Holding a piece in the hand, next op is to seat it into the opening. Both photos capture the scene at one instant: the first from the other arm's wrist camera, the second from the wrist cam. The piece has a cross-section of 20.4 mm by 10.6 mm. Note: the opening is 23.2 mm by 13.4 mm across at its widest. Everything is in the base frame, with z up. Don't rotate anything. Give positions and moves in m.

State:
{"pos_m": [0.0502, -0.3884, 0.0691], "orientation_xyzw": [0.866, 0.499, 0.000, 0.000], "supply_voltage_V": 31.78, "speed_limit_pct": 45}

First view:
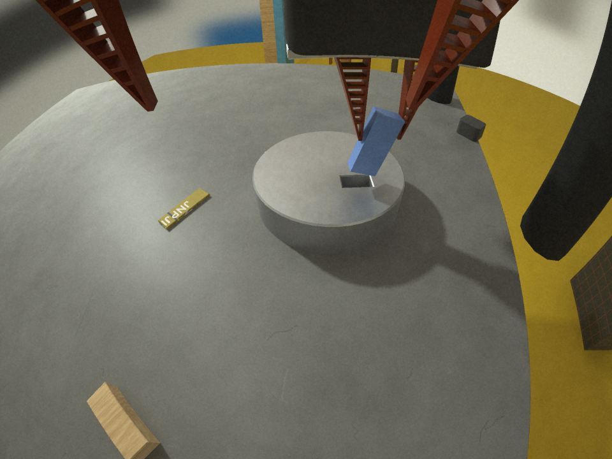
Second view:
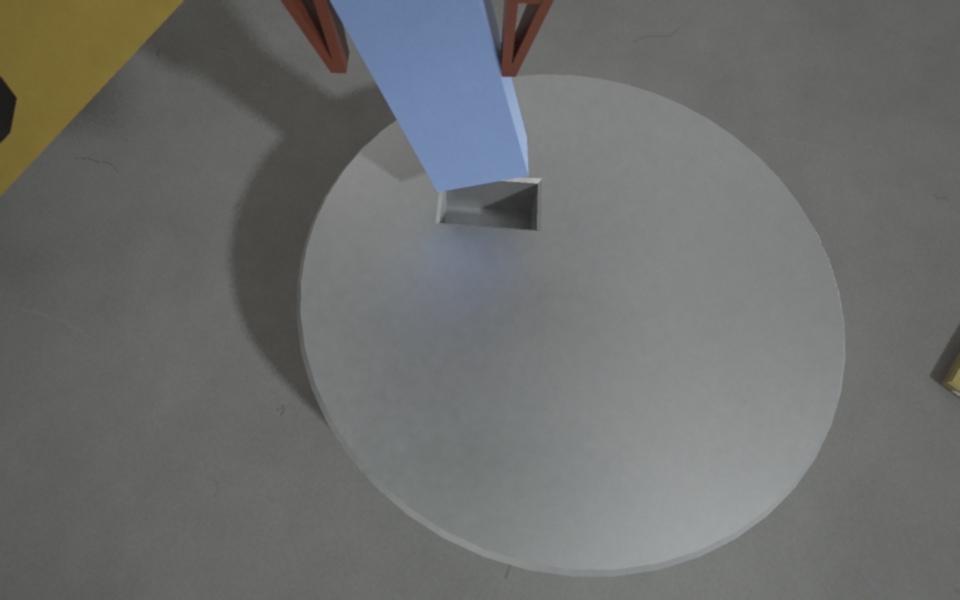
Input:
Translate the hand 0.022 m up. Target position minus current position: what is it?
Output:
[0.0000, 0.0000, 0.0220]
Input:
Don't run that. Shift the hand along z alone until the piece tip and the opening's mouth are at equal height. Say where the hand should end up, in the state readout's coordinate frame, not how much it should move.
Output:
[0.0502, -0.3884, 0.0574]
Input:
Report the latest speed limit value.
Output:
45%
